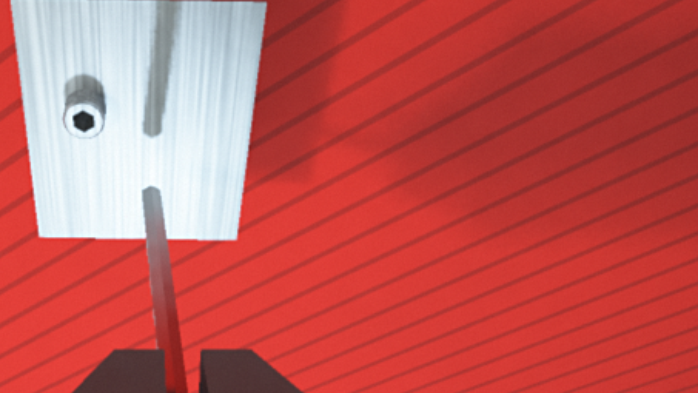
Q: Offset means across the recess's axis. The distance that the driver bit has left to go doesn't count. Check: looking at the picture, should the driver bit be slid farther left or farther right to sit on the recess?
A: Farther left
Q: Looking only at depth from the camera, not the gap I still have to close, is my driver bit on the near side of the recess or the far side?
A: It's on the far side.
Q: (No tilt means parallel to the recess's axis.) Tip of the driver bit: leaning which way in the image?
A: Left
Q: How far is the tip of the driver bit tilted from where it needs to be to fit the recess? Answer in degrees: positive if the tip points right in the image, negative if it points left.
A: -4°
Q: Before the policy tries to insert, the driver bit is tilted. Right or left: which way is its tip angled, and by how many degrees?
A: Left, 4 degrees
